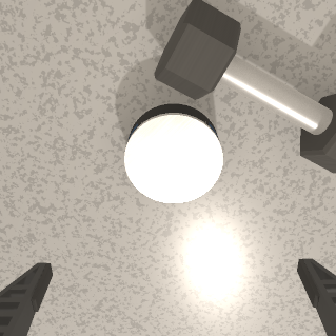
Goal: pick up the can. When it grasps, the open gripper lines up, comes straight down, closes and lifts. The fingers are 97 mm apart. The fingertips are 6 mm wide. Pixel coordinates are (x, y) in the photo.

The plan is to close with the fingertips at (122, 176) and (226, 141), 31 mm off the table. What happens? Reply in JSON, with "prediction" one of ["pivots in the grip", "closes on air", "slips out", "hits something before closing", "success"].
{"prediction": "success"}
